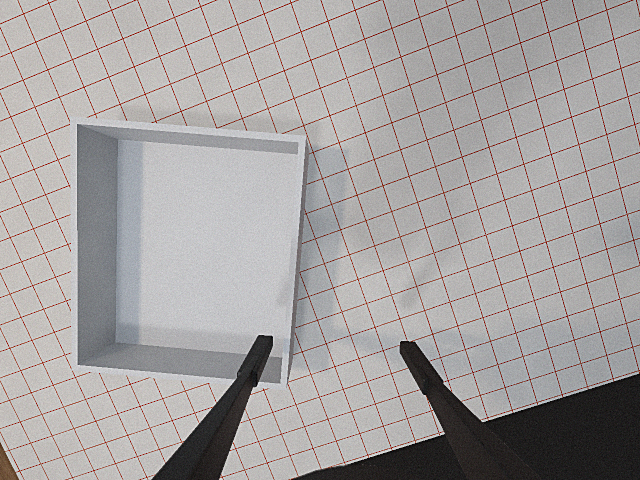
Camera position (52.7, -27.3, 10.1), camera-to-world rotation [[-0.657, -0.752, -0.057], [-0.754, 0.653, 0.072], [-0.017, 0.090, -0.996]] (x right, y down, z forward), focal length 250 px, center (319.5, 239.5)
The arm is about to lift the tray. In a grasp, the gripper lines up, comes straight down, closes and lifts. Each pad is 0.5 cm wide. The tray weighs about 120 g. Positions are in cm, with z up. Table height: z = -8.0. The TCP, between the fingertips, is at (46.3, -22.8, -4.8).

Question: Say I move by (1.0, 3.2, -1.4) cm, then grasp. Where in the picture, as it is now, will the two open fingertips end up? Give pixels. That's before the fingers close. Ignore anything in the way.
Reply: (232, 350) and (346, 355)

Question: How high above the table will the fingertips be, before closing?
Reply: 1.8 cm

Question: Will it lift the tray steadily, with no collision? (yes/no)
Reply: yes
